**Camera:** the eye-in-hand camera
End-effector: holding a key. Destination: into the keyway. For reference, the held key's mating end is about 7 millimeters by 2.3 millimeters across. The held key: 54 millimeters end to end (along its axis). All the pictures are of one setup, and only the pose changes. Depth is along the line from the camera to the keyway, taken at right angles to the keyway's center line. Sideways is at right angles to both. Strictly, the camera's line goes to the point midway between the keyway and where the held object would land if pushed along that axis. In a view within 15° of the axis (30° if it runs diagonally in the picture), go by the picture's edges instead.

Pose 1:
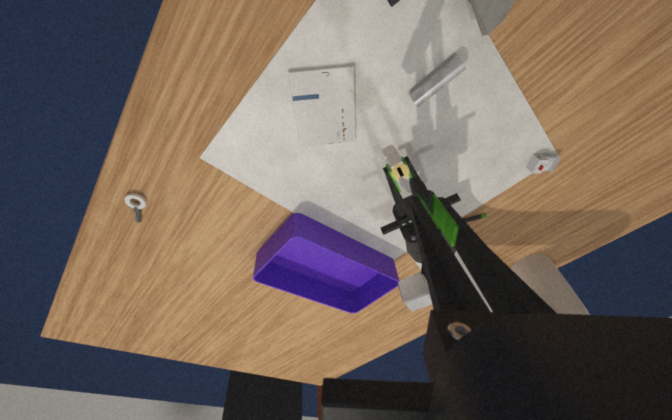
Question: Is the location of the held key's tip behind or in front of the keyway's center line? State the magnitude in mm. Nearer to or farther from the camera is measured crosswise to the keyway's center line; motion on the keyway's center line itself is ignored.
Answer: behind, 0.1 mm
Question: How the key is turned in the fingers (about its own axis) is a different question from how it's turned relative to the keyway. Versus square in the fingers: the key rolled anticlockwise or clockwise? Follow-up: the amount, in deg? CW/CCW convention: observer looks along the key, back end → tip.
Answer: anticlockwise, 20.2°
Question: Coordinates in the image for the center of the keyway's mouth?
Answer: (400, 171)
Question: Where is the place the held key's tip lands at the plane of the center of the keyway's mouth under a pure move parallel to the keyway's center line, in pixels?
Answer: (397, 173)
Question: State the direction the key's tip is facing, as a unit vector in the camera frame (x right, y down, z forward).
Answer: [-0.05, -0.31, 0.95]
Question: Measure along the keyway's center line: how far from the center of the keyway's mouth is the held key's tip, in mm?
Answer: Unclear at this size: probably 13 to 36 mm. A closer look would settle it.

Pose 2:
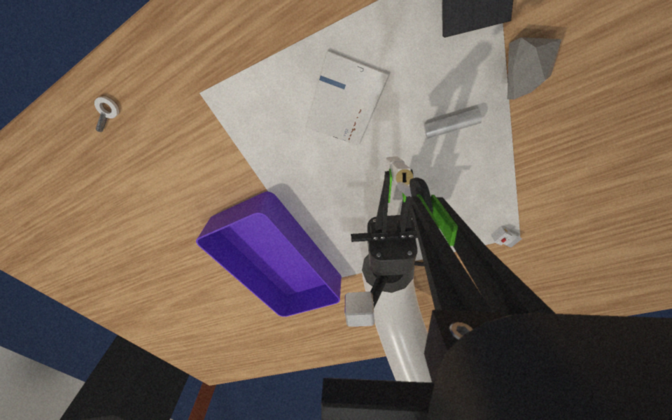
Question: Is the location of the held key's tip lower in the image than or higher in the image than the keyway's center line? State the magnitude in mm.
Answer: lower, 3.1 mm
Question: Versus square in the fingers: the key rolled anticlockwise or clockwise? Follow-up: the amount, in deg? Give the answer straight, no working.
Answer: anticlockwise, 15.6°
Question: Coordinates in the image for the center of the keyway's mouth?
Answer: (404, 177)
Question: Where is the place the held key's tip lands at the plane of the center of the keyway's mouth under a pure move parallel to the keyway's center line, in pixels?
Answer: (395, 181)
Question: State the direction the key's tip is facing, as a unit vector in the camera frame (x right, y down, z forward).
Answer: [-0.07, -0.23, 0.97]
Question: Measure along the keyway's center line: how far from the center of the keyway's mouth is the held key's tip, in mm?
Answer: Unclear from nearly end-on: probably 12 to 35 mm. A look from the side would help.

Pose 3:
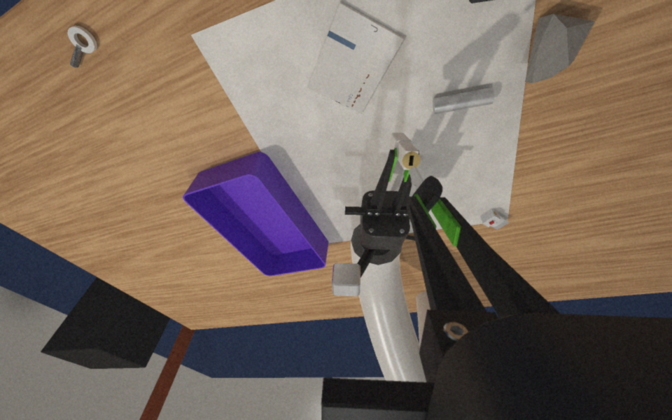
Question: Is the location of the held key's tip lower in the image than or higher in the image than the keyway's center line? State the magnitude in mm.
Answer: lower, 3.0 mm
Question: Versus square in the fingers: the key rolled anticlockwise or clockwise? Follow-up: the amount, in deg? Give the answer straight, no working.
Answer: clockwise, 28.4°
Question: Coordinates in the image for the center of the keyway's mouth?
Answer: (411, 160)
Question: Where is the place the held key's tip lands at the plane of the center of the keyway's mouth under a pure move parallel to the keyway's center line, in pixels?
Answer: (408, 164)
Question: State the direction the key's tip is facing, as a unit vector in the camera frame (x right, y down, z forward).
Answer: [0.06, -0.47, 0.88]
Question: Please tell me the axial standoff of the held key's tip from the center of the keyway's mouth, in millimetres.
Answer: 12.5 mm

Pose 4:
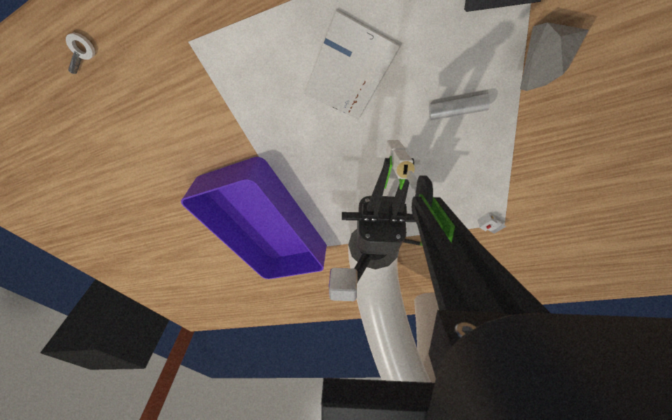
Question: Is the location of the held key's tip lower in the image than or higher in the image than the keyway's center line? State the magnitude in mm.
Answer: 0.0 mm
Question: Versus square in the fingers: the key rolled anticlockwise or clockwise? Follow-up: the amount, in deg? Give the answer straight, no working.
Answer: 0.0°
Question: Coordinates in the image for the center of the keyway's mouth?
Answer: (405, 169)
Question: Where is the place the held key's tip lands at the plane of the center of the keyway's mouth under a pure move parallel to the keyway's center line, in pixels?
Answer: (405, 169)
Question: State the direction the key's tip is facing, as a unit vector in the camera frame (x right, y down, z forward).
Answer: [0.04, -0.41, 0.91]
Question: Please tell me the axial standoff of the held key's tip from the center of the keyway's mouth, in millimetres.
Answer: 11.2 mm

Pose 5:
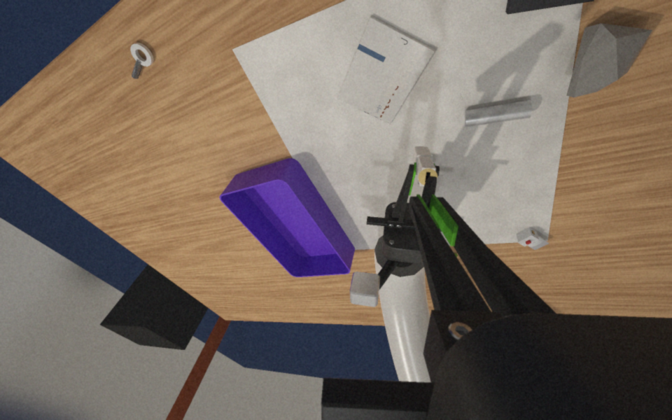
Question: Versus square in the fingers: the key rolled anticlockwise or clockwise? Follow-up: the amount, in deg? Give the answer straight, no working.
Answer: clockwise, 0.4°
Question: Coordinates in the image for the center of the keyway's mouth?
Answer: (427, 177)
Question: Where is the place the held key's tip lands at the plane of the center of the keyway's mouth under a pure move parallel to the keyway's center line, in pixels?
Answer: (439, 175)
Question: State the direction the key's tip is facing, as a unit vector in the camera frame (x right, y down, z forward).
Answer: [0.47, -0.33, 0.82]
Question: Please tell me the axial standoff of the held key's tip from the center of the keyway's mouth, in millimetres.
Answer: 8.6 mm

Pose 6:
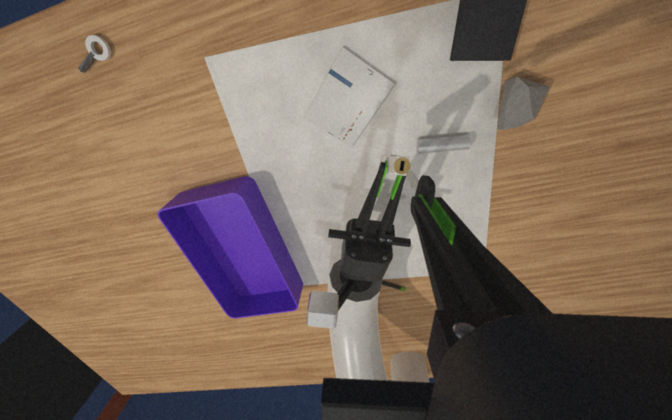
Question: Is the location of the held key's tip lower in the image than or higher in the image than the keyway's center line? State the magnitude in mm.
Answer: lower, 5.1 mm
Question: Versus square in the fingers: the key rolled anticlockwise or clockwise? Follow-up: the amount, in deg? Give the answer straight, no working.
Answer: clockwise, 6.7°
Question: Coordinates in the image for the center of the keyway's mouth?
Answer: (402, 165)
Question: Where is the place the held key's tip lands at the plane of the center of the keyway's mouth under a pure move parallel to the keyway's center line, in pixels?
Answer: (401, 172)
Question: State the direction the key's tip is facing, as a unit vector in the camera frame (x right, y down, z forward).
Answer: [0.04, -0.41, 0.91]
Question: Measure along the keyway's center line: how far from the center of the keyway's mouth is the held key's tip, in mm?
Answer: Unclear from nearly end-on: probably 15 to 39 mm. A look from the side would help.

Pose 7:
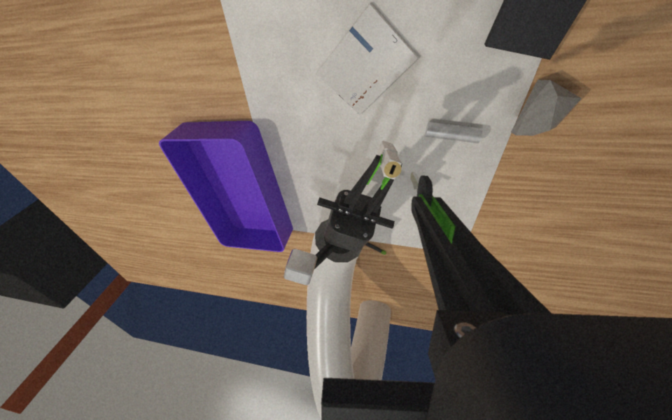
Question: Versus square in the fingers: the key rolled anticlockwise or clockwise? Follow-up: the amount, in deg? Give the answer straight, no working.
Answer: 0.0°
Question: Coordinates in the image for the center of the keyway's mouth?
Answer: (392, 169)
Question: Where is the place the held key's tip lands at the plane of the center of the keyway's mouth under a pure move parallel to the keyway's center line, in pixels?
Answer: (407, 167)
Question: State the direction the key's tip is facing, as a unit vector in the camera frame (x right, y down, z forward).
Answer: [0.10, -0.39, 0.92]
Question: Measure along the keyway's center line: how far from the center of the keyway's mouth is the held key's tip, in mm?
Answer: Unclear at this size: probably 14 to 38 mm. A closer look would settle it.

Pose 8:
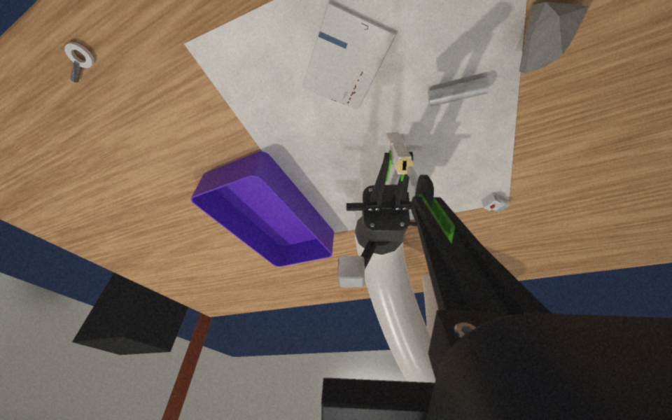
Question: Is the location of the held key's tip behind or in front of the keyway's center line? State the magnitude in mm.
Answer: in front, 3.6 mm
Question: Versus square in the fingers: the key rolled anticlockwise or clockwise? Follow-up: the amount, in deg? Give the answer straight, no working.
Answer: clockwise, 1.7°
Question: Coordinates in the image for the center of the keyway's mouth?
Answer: (404, 165)
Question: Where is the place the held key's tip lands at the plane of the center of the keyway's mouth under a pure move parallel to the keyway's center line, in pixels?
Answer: (404, 160)
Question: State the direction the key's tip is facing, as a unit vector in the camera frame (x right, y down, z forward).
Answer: [0.04, -0.47, 0.88]
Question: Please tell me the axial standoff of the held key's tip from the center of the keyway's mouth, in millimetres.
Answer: 18.8 mm
